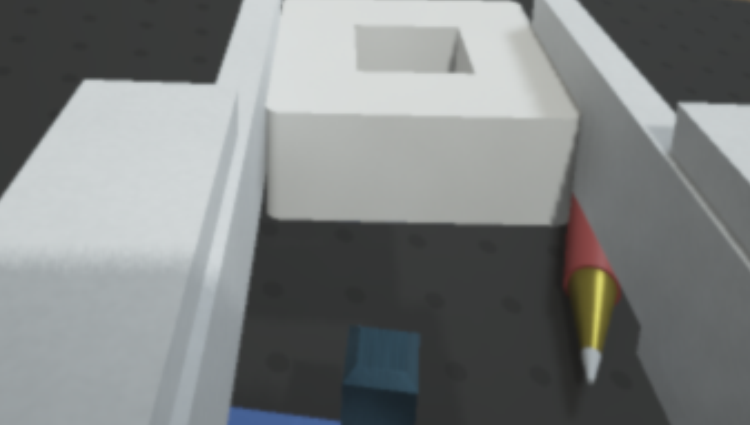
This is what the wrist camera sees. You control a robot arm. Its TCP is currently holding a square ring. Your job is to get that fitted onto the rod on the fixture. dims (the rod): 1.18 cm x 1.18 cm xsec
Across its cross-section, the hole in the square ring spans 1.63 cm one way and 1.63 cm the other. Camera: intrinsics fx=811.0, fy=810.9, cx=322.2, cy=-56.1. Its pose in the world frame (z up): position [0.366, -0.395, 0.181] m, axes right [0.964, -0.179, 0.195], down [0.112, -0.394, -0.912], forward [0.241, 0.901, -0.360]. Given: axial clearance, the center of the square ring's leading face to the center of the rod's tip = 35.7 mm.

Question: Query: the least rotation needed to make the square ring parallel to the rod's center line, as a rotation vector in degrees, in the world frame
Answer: [3, 0, 0]
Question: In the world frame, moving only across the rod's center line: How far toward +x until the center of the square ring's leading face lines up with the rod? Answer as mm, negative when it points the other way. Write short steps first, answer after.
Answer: Move to the right ≈ -1.6 mm, along [0.94, -0.30, 0.18]
Move further from the camera ≈ -5.1 mm, along [0.31, 0.95, 0.00]
x: -1.6 × 0.94 + -5.1 × 0.31 = -3.1 mm
So: -3.1
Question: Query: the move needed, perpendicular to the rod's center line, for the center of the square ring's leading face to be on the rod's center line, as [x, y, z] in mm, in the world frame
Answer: [-3.1, -4.4, -0.3]
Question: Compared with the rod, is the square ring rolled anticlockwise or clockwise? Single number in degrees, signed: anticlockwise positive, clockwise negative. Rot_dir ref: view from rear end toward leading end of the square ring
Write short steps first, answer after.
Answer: Across its leading end, its midline runs from (276, 139) to (536, 145)
Matched to the rod, that would run from (278, 132) to (538, 153)
So it's rolled about 6° anticlockwise
So: +6
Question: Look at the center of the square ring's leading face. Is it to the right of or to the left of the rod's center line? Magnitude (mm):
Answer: right, 1.6 mm
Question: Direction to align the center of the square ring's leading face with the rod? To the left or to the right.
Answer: left
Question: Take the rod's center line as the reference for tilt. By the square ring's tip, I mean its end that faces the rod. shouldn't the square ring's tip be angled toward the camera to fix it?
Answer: no
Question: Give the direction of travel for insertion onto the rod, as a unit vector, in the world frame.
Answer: [0.17, -0.06, -0.98]
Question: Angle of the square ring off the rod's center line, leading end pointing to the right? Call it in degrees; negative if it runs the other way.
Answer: +1
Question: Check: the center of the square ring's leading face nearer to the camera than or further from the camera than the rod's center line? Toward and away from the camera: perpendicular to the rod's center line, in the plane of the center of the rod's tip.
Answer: further
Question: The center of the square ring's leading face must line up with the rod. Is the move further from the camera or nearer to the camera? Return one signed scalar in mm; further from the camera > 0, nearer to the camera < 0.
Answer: -5.1
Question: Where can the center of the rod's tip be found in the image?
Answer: (382, 348)
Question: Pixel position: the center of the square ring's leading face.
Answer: (405, 142)
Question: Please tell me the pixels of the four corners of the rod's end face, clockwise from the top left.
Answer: (360, 326), (407, 332), (406, 371), (356, 365)
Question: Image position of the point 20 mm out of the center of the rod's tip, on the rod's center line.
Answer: (388, 248)
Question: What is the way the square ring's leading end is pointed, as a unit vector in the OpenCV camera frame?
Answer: [-0.02, 0.95, 0.30]
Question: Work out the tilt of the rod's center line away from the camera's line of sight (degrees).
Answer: 44 deg
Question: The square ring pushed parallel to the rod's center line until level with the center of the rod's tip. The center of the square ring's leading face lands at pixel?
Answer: (394, 324)
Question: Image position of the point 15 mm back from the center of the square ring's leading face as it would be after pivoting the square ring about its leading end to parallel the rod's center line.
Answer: (411, 54)
